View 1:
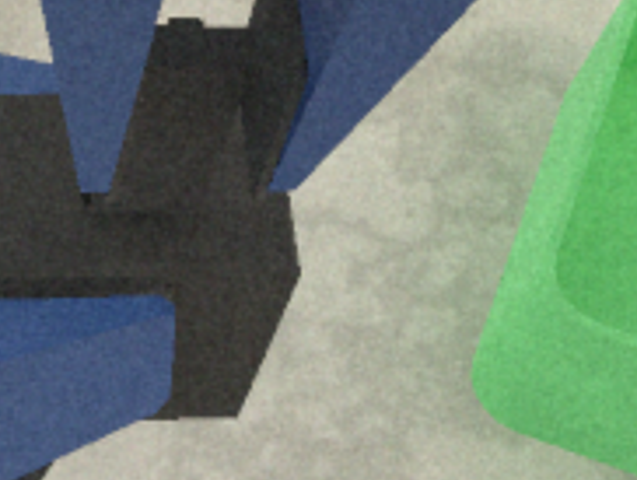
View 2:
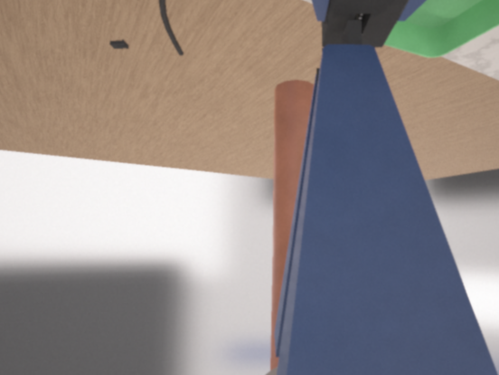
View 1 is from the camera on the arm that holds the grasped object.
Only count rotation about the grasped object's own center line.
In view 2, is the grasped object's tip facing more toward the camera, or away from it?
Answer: Away
